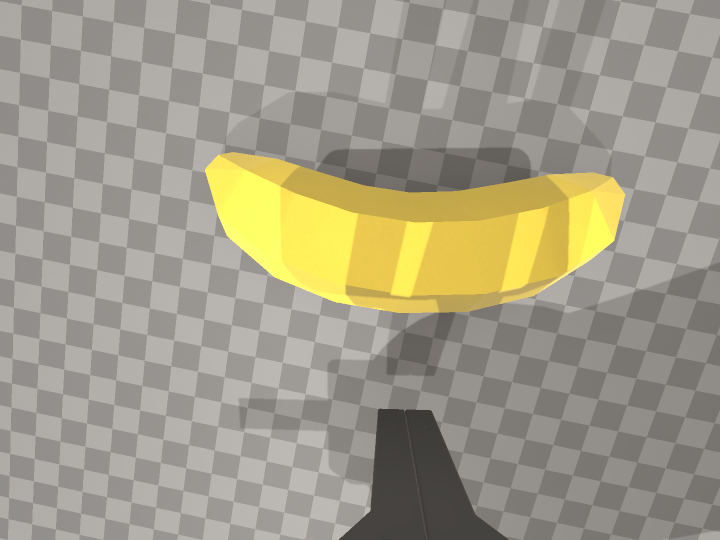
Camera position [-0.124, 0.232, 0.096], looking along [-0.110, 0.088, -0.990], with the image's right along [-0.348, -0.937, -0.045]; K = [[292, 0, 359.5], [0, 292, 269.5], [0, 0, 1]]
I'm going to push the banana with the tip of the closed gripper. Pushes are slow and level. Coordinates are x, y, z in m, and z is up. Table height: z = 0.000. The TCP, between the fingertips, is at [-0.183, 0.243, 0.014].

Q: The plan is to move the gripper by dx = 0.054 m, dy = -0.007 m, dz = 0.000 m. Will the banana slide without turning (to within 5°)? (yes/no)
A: no

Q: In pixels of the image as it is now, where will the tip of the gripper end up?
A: [365, 251]

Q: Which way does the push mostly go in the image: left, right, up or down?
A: up
